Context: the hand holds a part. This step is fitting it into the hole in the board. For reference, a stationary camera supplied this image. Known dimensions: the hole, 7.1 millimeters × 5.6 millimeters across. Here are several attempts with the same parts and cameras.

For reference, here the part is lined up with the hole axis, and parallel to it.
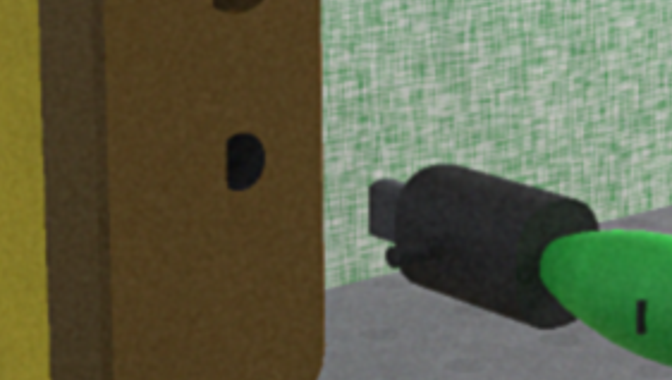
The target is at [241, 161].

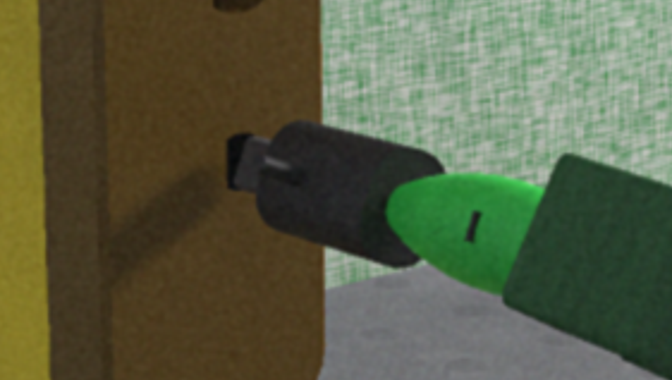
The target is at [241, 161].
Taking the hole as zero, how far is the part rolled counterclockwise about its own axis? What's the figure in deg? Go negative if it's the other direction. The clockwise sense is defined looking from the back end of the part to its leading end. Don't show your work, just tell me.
-23
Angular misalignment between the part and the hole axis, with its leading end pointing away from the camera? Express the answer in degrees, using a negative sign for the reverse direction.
0
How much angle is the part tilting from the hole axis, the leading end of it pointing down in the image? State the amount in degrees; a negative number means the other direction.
1

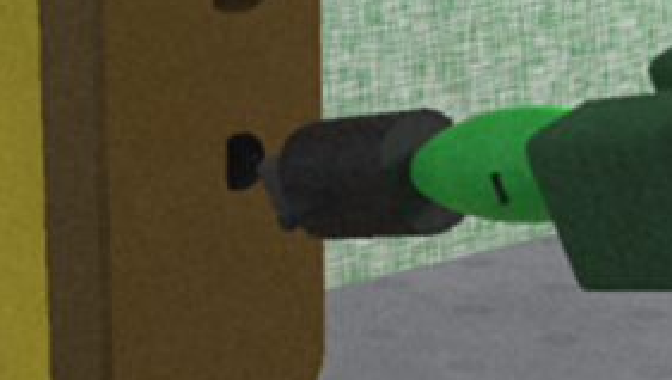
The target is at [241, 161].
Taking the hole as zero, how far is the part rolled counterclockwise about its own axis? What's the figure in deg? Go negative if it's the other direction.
17
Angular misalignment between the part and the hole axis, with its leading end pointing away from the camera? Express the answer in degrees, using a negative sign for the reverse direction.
5
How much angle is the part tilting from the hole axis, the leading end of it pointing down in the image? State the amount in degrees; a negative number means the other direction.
13

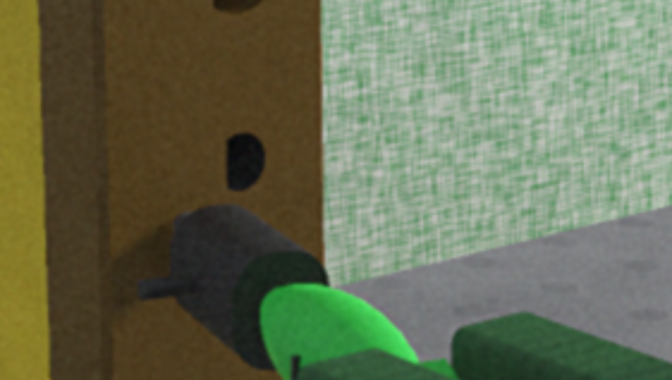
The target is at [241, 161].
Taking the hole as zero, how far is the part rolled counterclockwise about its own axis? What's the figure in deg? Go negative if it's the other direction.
0
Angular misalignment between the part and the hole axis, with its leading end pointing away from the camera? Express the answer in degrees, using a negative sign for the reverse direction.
11
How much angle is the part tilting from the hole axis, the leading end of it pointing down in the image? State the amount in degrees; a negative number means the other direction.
-7

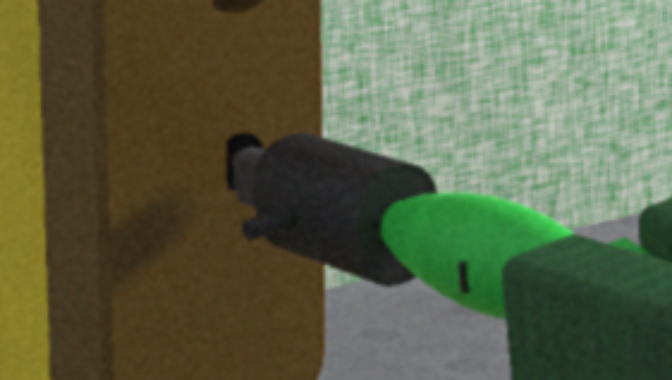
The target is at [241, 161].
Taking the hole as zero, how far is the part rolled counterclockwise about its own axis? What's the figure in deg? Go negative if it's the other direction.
6
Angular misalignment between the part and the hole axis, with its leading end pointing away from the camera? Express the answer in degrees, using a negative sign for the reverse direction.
0
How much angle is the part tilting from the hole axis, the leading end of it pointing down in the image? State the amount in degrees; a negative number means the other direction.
0

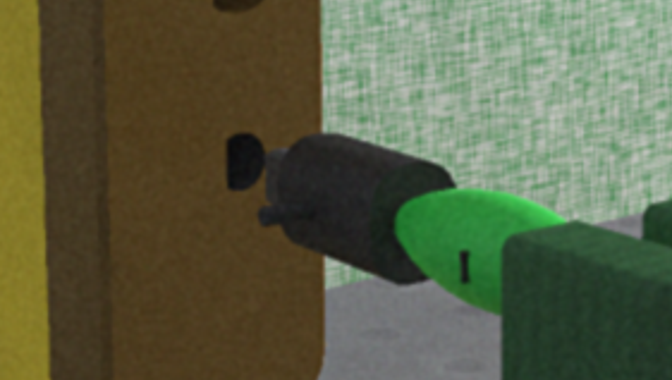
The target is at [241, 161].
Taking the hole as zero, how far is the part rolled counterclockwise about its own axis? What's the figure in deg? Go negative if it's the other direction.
0
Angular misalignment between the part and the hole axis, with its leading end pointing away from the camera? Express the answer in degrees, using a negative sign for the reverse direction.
5
